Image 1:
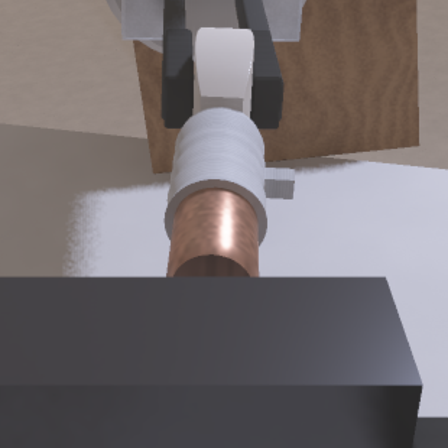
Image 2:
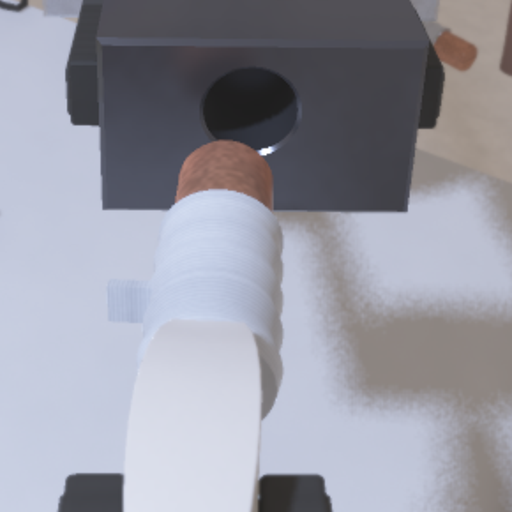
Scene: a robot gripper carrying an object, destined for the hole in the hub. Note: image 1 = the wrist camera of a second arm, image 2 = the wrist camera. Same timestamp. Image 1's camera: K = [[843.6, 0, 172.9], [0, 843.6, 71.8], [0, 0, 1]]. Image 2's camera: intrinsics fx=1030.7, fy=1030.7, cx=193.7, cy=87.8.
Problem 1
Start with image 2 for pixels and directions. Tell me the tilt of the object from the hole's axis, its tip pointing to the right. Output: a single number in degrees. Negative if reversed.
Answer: 4

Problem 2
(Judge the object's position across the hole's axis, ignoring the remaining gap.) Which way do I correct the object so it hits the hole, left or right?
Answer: right

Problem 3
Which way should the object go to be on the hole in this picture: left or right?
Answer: right

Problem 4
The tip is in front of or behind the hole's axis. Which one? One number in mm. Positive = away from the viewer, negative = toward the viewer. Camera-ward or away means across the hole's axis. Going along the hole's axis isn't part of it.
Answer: 1.9

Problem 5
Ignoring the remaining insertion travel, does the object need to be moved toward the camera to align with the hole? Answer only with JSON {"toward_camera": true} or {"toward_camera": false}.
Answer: {"toward_camera": true}

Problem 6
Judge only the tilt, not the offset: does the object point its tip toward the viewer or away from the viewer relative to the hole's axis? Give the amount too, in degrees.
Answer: 1 deg toward

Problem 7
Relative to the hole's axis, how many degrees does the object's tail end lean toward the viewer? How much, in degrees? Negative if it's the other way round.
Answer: -1
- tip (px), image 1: (212, 288)
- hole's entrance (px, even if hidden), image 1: (184, 349)
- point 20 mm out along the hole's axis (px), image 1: (183, 247)
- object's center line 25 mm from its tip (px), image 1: (217, 190)
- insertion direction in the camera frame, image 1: [0.00, 0.44, -0.90]
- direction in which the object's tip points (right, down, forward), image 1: [-0.08, 0.42, -0.90]
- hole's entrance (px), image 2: (250, 112)
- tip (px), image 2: (226, 174)
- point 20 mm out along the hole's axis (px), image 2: (257, 184)
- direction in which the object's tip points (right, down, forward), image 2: [0.08, -0.48, 0.87]
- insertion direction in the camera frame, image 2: [0.00, -0.46, 0.89]
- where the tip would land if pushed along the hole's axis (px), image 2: (224, 125)
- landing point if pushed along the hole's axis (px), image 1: (216, 363)
